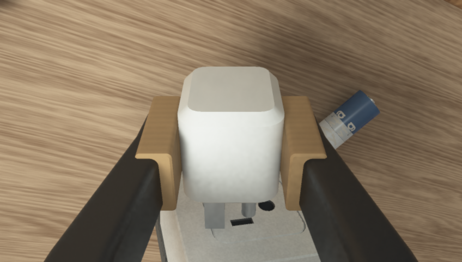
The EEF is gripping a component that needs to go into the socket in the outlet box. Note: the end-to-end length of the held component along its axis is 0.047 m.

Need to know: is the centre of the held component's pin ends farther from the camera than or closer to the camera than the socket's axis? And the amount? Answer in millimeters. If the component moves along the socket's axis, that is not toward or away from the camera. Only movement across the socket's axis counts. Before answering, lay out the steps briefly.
Leading end at (231, 213), socket at (250, 206)
Gap along the axis ≈ 1.1 mm
Pushed straight in, it lands at (230, 216)
Its miss has a component of 12.4 px closer to the camera
Scale that way ≈ 2.02 px/mm
Offset = 12.4 / 2.02 = 6.1 mm
Final answer: closer, 6.1 mm
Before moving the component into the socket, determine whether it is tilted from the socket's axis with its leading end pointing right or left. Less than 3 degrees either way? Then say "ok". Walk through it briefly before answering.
Leading end at (231, 213)
30 mm back along its center line: (231, 139)
If it were straight, that would be at (241, 139)
The difference has a component of 10.5 px left
At about 3.38 px/mm, that's 10.5 / 3.38 = 3.1 mm
Its rear end leans asin(3.1 / 30) = 6° that way, so its leading end points right
Final answer: right
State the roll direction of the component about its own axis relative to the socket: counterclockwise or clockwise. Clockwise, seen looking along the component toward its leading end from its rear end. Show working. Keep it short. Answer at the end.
Across its leading end, its midline runs from (206, 213) to (255, 213)
Matched to the socket, that would run from (207, 218) to (254, 208)
So it's rolled about 16° clockwise
Final answer: clockwise
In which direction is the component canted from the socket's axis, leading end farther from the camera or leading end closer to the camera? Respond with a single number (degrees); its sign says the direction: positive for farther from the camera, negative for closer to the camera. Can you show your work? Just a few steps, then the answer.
If it were straight, the component would be seen about 47° from end-on
It's seen about 45° from end-on
Its rear end leans 47 - 45 = 2° closer to the camera, so its leading end points farther from the camera
Final answer: 2
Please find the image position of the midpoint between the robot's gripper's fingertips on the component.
(230, 122)
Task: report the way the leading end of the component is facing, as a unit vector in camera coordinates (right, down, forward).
[0.00, 0.83, 0.55]
